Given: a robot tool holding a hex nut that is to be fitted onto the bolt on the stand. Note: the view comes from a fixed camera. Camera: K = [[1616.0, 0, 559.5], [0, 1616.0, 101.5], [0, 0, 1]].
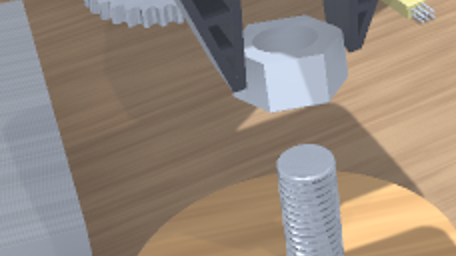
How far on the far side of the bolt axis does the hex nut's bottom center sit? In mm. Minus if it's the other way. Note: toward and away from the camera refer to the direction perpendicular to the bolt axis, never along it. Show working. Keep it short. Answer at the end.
Bottom at (291, 87), bolt at (305, 160)
Gap along the axis ≈ 27.0 mm
Pushed straight on, it lands at (300, 169)
Its miss has a component of 8.3 px towards the camera
Scale that way ≈ 2.32 px/mm
Offset = 8.3 / 2.32 = 3.6 mm
So: -3.6

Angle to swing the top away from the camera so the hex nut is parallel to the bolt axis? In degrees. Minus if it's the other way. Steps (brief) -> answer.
If it were straight, the hex nut would be seen about 55° from end-on
It's seen about 64° from end-on
Its top leans 64 - 55 = 9° away from the camera, so its bottom points towards the camera
So: -9
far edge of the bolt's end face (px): (303, 144)
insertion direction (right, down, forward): [-0.01, 0.81, 0.59]
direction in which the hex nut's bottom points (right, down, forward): [0.04, 0.89, 0.45]
